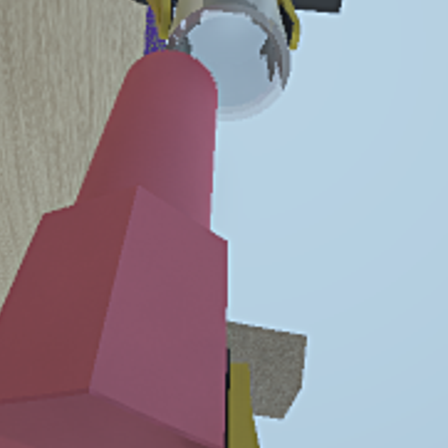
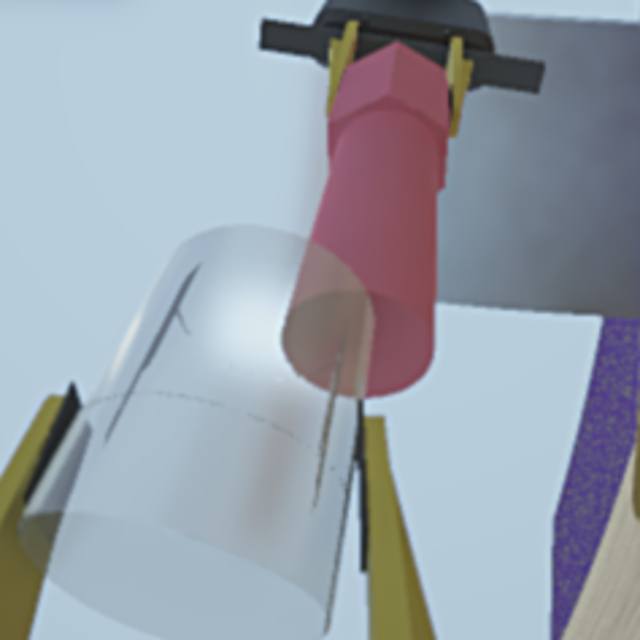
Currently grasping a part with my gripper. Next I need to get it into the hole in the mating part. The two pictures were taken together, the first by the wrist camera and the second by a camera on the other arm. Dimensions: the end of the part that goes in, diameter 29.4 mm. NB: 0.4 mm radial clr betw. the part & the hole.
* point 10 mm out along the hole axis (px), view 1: (227, 77)
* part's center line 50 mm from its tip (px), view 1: (149, 186)
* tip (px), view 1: (169, 95)
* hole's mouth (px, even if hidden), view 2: (263, 314)
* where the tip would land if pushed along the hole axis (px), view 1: (170, 89)
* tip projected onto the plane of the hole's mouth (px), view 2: (354, 364)
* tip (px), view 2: (356, 348)
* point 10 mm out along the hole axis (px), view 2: (274, 280)
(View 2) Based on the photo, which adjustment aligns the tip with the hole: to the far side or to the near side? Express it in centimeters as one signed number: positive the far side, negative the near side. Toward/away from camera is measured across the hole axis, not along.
-0.74
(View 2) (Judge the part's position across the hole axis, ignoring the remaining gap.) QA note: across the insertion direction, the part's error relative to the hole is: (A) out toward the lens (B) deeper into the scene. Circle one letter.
B
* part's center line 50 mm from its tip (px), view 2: (379, 209)
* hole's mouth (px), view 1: (227, 64)
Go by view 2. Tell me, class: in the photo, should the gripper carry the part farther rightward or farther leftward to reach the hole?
It should carry it farther leftward.
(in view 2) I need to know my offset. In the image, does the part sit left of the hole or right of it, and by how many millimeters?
Right of it, 17.9 mm
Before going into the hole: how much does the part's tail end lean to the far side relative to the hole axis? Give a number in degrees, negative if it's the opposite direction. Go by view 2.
0
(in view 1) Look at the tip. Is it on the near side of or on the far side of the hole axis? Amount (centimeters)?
far side, 1.02 cm
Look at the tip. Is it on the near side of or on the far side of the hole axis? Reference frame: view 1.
far side
